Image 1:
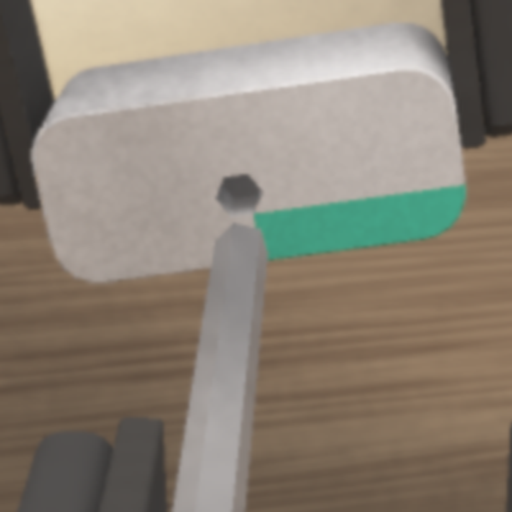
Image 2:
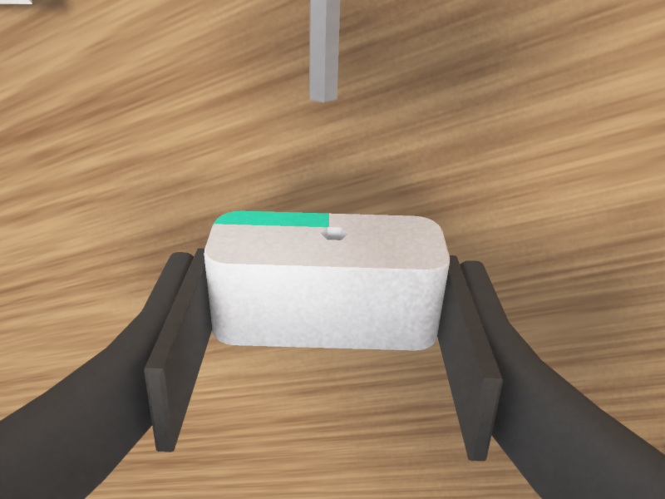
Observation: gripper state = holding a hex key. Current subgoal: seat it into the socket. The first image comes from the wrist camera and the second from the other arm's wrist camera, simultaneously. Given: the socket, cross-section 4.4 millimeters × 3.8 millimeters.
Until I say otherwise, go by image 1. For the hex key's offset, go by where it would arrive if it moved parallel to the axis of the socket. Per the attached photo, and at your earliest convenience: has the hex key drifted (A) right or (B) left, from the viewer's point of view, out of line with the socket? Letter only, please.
A
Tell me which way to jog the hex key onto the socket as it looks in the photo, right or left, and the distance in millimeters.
Left, 1 millimeter
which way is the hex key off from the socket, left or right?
right
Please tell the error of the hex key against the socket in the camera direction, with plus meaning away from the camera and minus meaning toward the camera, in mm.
-4 mm
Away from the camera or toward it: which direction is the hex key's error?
Toward the camera.
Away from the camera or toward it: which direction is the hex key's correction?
Away from the camera.
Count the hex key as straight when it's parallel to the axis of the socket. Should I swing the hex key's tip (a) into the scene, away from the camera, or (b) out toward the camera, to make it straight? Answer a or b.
a
